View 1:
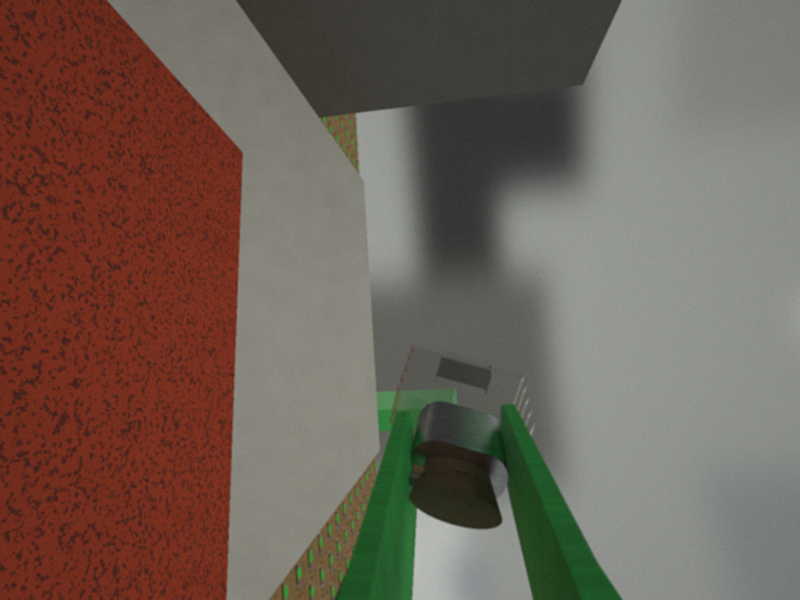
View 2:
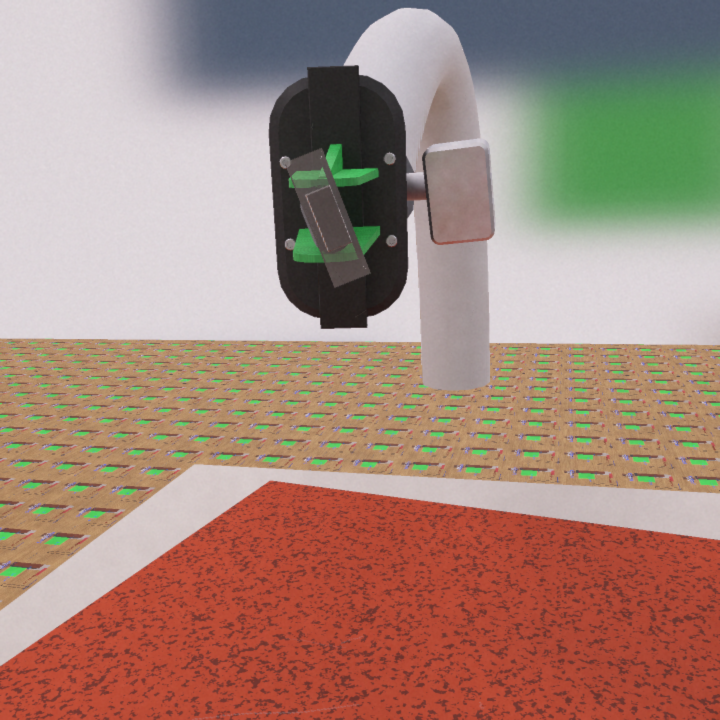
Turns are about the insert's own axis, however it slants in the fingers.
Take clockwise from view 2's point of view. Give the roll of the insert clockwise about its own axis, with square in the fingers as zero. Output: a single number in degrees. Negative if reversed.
-19
